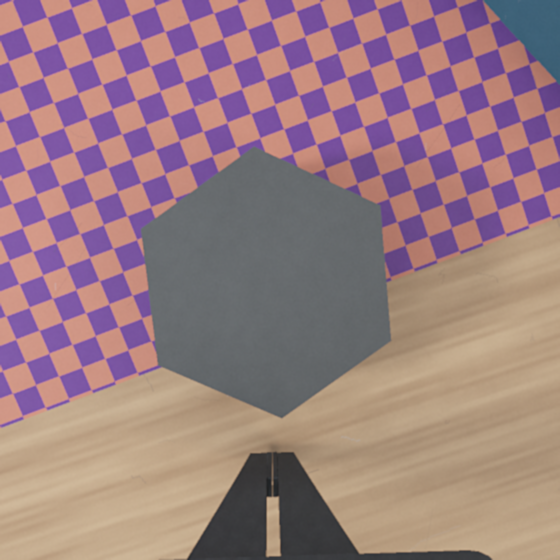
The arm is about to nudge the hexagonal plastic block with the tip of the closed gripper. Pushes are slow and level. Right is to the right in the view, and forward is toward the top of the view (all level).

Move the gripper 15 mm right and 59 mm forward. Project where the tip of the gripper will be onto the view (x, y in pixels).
(312, 307)

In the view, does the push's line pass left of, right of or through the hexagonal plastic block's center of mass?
Right of it

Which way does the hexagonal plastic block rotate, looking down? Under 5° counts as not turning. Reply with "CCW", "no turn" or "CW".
CCW
